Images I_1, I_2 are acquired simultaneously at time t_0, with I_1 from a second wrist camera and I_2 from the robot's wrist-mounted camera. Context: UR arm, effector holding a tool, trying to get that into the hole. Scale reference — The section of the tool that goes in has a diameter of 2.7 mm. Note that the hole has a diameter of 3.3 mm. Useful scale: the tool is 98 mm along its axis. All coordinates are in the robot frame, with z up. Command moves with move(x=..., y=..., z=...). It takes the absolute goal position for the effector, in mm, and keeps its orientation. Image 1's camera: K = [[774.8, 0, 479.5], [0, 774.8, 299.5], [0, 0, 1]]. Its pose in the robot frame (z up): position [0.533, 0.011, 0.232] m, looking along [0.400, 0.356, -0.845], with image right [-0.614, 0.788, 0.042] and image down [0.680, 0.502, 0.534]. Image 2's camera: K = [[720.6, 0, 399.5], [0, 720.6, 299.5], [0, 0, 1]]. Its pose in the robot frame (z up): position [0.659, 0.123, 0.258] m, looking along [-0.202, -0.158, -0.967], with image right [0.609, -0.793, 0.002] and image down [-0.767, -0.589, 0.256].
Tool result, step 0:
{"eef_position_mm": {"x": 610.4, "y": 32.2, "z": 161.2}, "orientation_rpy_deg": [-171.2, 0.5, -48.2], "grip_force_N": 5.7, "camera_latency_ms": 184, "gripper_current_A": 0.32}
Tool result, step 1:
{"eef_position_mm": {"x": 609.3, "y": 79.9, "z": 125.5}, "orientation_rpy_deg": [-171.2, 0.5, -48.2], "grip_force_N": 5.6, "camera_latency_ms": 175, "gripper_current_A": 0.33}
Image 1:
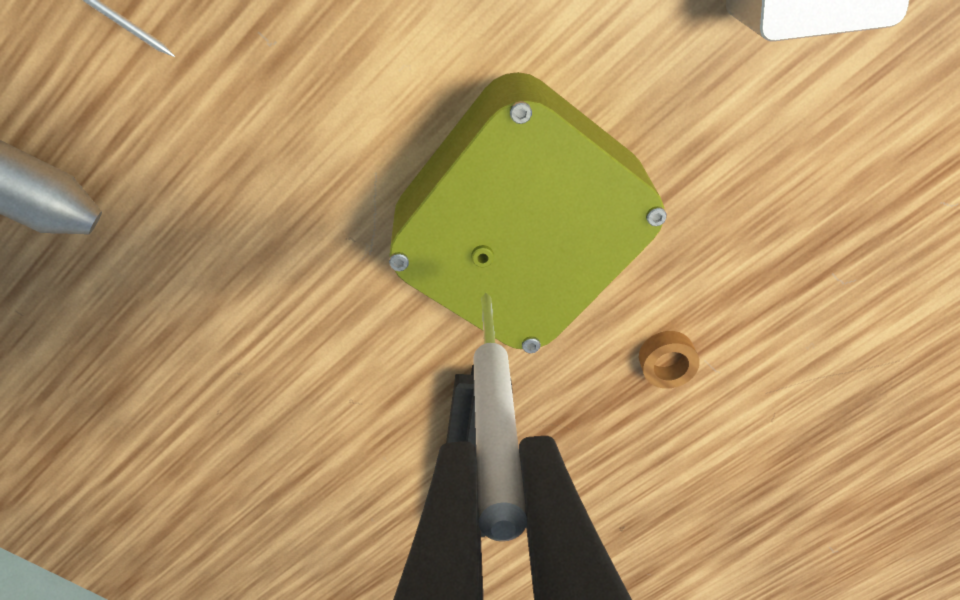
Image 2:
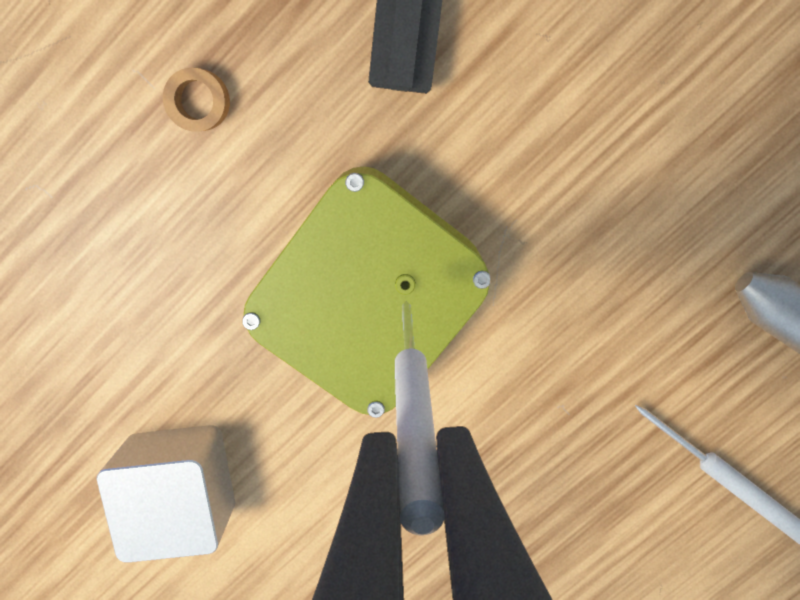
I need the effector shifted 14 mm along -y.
move(x=609.3, y=65.9, z=125.5)
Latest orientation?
[-171.2, 0.5, -48.2]
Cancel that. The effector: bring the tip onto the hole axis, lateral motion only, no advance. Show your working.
Now at {"x": 609.3, "y": 79.9, "z": 125.5}
Move by {"x": 0.0, "y": 0.1, "z": 0.0}
x: 609.3 + 0.0 = 609.3
y: 79.9 + 0.1 = 80.0
z: 125.5 + 0.0 = 125.5
So: move(x=609.3, y=80.0, z=125.5)
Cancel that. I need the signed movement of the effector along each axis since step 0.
{"x": -1.1, "y": 47.7, "z": -35.7}
